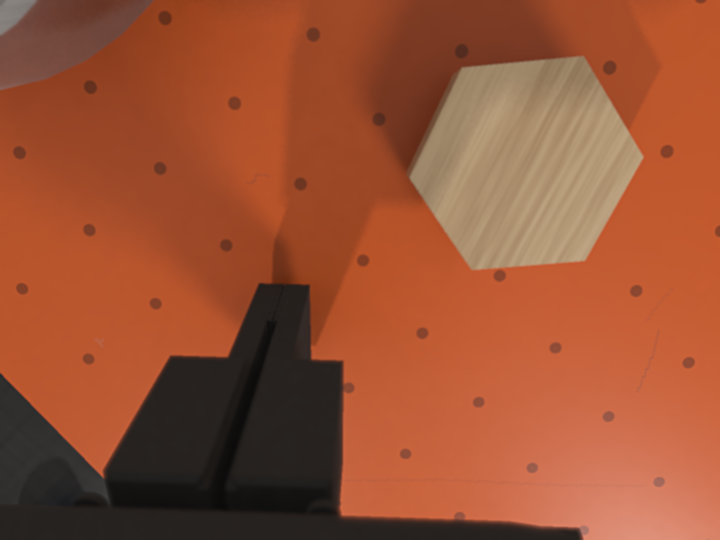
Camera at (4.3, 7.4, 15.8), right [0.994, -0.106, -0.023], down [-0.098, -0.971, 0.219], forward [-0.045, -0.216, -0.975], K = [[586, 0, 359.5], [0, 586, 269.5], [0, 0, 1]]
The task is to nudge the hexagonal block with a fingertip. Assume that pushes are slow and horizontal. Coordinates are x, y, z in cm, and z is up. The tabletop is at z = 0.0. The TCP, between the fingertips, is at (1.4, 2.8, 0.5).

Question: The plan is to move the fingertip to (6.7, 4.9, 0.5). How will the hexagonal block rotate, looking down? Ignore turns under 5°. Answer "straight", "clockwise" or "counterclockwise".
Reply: counterclockwise

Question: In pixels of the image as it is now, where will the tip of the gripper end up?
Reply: (475, 225)
